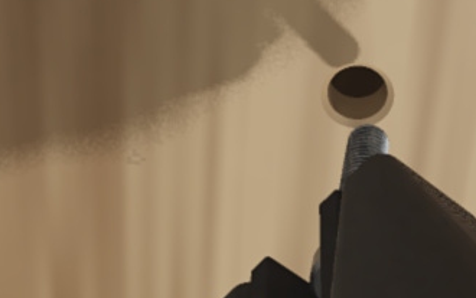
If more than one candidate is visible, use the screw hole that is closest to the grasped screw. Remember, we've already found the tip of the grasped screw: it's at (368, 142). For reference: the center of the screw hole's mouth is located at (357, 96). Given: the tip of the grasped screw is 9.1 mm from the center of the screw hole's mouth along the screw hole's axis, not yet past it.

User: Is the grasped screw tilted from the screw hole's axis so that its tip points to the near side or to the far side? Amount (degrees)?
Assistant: far side, 4°

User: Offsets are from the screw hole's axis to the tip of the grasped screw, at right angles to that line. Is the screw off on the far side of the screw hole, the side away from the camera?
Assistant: No

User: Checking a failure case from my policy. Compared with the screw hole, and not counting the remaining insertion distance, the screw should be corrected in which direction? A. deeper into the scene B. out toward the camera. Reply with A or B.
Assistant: A

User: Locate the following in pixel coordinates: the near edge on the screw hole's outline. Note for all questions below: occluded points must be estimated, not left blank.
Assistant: (357, 68)

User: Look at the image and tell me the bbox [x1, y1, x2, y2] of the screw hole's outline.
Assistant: [327, 68, 387, 122]

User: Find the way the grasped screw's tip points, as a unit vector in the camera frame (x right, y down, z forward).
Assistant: [0.07, -0.60, 0.80]

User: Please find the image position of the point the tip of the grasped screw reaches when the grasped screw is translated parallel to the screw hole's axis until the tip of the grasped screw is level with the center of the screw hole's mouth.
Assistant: (367, 78)
